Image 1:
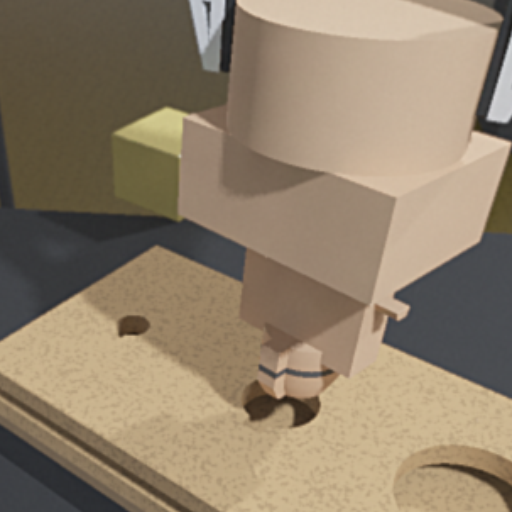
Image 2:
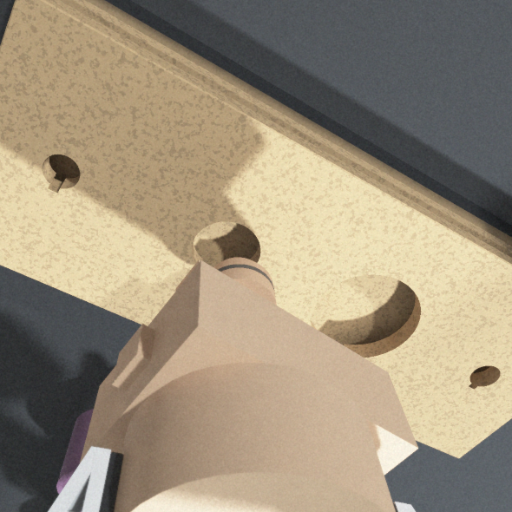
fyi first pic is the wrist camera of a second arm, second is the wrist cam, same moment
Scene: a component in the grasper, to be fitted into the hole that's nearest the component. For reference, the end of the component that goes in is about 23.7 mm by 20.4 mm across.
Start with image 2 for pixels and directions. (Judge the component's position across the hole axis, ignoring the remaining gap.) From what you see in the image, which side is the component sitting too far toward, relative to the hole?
The right
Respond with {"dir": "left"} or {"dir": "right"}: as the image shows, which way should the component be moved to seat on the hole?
{"dir": "left"}
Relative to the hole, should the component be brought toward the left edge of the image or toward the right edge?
It should be brought toward the left edge.
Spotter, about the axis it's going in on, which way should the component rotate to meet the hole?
Counterclockwise
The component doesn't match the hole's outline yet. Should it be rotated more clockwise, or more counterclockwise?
It should be rotated more counterclockwise.
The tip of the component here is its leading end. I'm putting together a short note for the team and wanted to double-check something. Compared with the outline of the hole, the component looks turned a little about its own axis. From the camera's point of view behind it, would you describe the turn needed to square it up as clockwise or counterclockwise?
Counterclockwise
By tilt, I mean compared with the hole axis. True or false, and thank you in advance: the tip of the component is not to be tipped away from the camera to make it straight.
True
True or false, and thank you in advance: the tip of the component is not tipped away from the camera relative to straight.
False
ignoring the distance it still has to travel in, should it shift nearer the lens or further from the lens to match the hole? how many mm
nearer the lens, 3 mm
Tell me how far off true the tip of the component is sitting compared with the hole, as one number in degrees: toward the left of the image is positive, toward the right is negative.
2°
